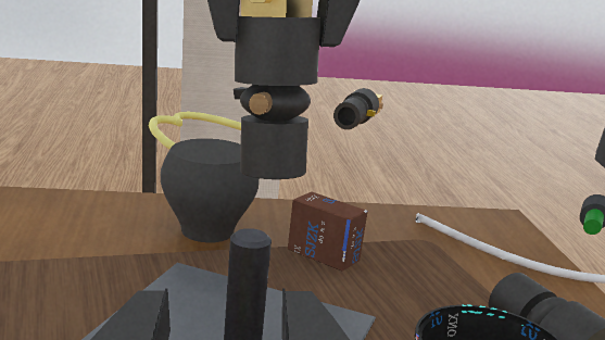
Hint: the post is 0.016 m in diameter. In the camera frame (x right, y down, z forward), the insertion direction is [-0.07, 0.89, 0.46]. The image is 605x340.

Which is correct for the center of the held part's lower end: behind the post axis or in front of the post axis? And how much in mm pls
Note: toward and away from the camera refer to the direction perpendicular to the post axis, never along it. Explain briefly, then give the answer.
Leading end at (273, 172), post at (251, 235)
Gap along the axis ≈ 24.6 mm
Pushed straight on, it lands at (267, 231)
Its miss has a component of 5.3 px away from the viewer
Scale that way ≈ 1.07 px/mm
Offset = 5.3 / 1.07 = 5.0 mm
Answer: behind, 5.0 mm
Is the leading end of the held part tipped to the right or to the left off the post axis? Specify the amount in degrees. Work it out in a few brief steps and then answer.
Leading end at (273, 172)
50 mm back along its center line: (277, 32)
If it were straight, that would be at (285, 34)
The difference has a component of 8.5 px to the left
At about 2.88 px/mm, that's 8.5 / 2.88 = 3.0 mm
Its rear end leans asin(3.0 / 50) = 3° that way, so its leading end points to the right
Answer: right, 3°
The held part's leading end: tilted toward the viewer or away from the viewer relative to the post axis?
toward
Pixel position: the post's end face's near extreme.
(250, 242)
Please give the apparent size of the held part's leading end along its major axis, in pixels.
66 px
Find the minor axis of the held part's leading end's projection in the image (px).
15 px
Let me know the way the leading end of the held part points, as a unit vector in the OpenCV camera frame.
[-0.02, 0.94, 0.35]
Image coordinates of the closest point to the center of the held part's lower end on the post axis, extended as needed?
(256, 175)
